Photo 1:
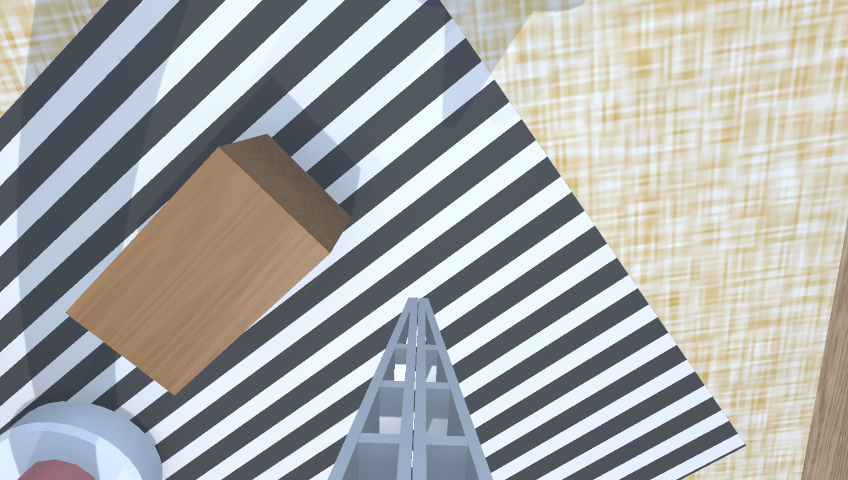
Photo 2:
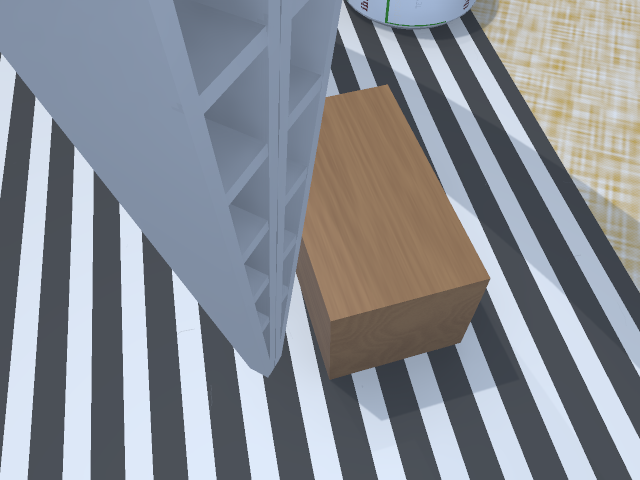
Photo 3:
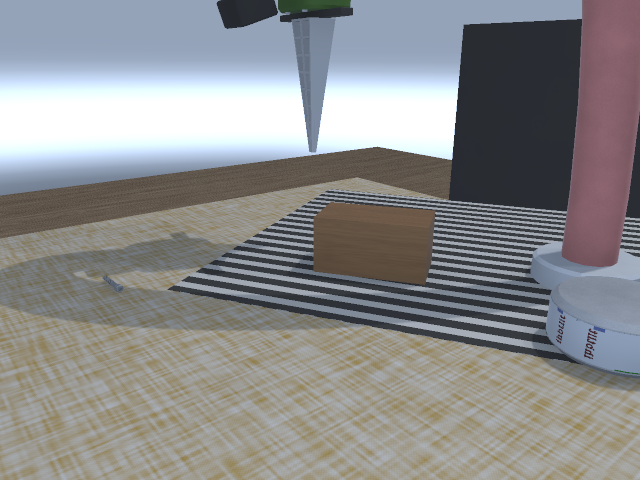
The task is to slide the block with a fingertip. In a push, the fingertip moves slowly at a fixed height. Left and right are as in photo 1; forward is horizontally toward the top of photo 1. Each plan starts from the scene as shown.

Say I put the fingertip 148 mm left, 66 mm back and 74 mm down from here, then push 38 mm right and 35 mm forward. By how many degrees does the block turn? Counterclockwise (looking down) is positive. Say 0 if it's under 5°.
0

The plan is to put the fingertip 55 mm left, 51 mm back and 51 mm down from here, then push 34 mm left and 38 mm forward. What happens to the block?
It slides along with almost no turn.

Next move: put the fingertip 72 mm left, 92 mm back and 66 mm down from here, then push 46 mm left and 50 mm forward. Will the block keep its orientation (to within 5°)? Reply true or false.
false
